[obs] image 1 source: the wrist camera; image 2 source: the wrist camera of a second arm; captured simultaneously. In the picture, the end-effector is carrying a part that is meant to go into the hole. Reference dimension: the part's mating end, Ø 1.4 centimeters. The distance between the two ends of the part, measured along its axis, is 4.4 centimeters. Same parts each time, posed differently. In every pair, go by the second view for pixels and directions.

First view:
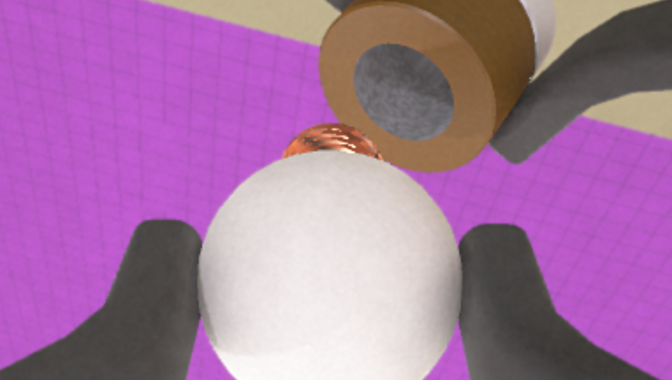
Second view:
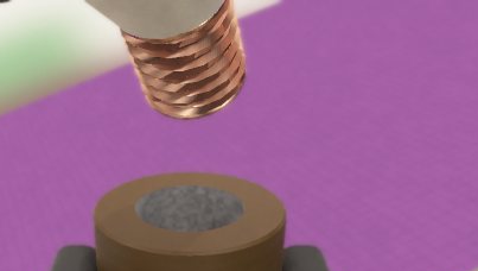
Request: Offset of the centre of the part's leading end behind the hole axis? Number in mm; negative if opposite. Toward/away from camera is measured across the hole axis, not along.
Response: 3

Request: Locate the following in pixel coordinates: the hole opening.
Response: (189, 206)

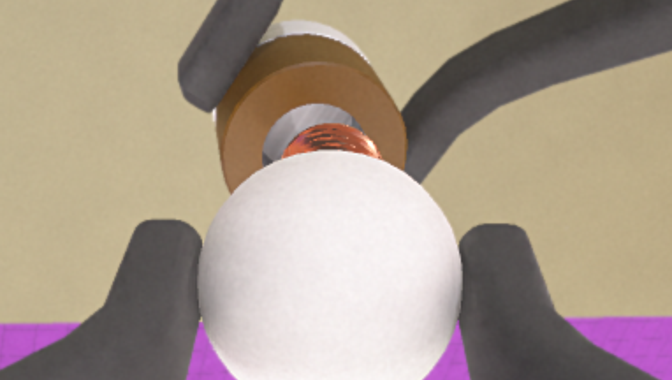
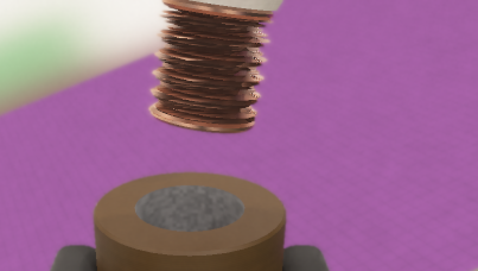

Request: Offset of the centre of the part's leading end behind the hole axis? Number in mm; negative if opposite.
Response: -3

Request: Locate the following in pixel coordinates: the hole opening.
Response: (189, 206)

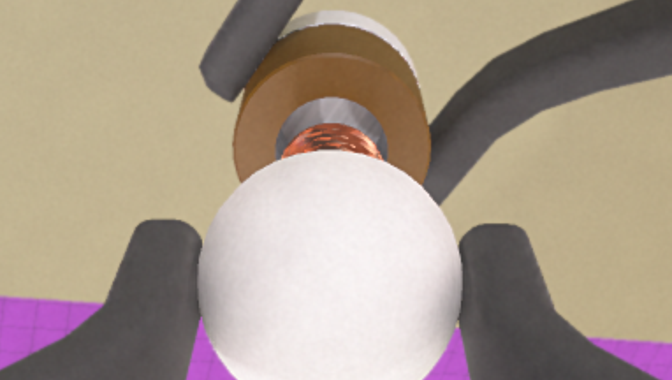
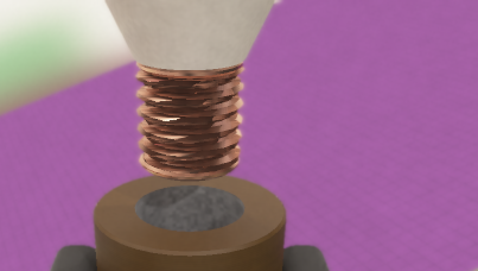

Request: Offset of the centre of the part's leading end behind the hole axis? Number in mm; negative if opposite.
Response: 0

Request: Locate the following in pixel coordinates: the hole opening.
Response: (189, 206)
